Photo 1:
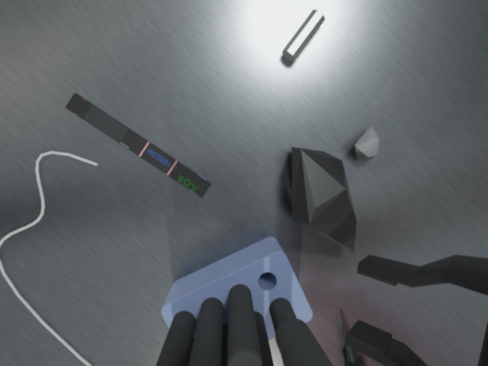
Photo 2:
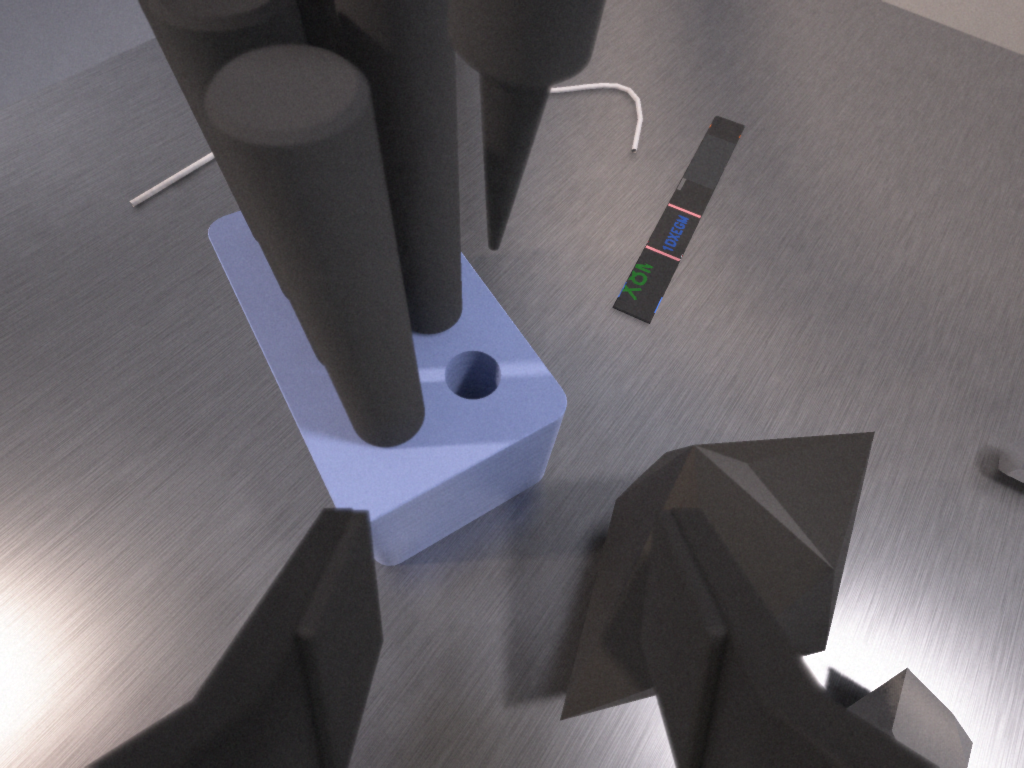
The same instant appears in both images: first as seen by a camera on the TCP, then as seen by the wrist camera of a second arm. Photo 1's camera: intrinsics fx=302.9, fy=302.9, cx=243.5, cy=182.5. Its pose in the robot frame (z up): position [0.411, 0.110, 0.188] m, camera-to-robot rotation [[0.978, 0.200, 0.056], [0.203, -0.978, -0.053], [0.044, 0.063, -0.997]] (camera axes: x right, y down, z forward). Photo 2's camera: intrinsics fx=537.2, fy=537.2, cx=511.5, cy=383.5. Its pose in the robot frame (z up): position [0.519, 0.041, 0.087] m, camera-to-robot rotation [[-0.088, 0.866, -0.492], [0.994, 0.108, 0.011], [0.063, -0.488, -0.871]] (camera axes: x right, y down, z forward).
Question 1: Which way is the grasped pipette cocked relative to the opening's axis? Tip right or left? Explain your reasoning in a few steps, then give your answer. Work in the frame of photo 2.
Tip at (493,246)
30 mm back along its center line: (515,83)
If it were straight, that would be at (501,73)
The difference has a component of 13.4 px right
At about 8.11 px/mm, that's 13.4 / 8.11 = 1.7 mm
Its rear end leans asin(1.7 / 30) = 3° that way, so its tip points left
So: left

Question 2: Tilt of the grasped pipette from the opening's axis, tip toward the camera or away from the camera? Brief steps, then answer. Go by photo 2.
If it were straight, the grasped pipette would be seen about 44° from end-on
It's seen about 41° from end-on
Its rear end leans 44 - 41 = 3° toward the camera, so its tip points away from the camera
So: away

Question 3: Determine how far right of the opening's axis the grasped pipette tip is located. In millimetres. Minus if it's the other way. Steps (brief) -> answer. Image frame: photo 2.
Tip at (493,246), opening at (473,374)
Gap along the axis ≈ 43.3 mm
Pushed straight in, it lands at (487,373)
Its miss has a component of 14.7 px right
Scale that way ≈ 4.13 px/mm
Offset = 14.7 / 4.13 = 3.6 mm
So: 3.6
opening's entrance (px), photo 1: (267,281)
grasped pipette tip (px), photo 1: (276,304)
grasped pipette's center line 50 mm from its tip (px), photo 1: (301,353)
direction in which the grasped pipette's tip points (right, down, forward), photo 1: [-0.11, -0.01, 0.99]
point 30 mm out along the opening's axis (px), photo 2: (473,296)
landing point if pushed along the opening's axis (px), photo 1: (267,276)

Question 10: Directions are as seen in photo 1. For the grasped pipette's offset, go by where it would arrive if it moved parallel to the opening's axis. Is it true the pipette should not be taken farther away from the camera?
No

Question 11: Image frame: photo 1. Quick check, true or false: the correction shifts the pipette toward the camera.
False
